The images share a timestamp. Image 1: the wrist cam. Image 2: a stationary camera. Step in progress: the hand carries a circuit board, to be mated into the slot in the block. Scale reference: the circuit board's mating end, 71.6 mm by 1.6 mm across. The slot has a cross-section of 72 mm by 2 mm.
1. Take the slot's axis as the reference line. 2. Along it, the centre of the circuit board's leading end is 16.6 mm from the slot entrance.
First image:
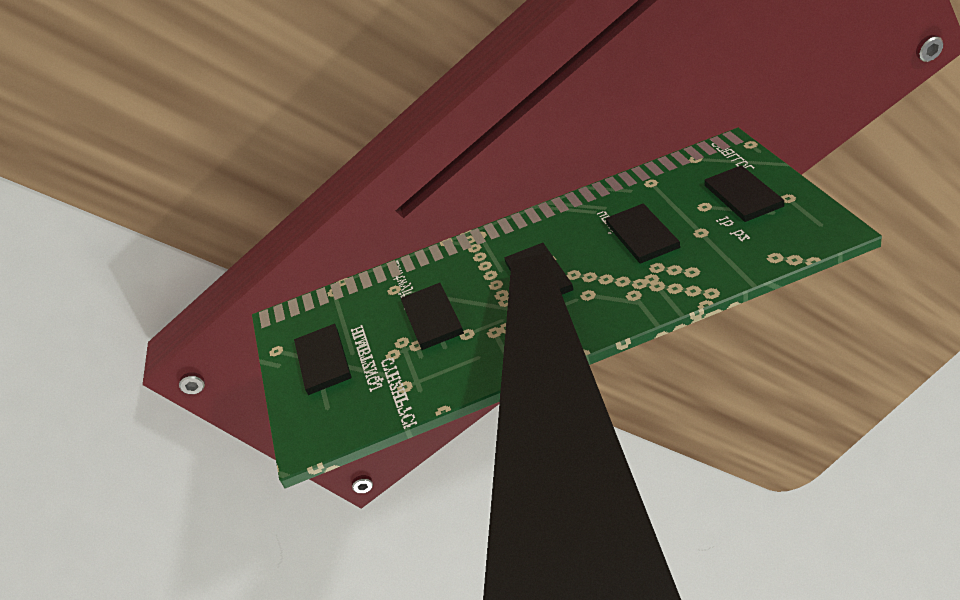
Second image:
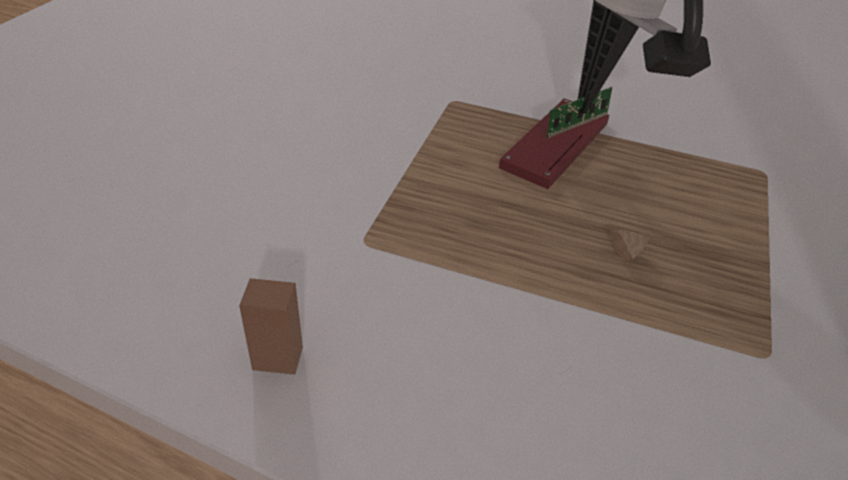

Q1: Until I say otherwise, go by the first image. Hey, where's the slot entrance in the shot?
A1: (582, 56)

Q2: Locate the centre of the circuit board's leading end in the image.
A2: (502, 222)

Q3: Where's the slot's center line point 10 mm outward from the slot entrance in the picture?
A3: (605, 83)

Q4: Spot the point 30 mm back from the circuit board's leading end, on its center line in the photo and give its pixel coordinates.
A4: (590, 355)

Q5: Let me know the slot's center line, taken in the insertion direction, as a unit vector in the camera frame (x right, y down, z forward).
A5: [-0.22, -0.59, 0.78]

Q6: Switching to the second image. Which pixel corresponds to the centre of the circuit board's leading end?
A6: (577, 125)

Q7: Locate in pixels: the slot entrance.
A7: (566, 151)

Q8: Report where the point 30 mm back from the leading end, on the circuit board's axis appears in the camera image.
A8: (581, 98)

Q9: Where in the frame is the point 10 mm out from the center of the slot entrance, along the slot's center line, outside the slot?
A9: (568, 143)

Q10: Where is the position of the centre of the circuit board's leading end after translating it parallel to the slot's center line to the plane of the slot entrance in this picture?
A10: (574, 140)

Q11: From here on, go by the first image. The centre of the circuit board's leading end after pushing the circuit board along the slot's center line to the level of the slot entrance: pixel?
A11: (476, 165)

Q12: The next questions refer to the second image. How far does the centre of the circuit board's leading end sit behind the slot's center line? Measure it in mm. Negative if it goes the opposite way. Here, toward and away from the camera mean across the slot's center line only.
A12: +22

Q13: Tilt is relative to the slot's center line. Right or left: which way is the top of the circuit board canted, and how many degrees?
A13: Left, 3 degrees

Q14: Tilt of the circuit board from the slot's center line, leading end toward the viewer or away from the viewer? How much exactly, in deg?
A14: away, 3°

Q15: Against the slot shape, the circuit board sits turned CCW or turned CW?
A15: CW

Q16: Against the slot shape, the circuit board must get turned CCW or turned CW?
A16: CCW
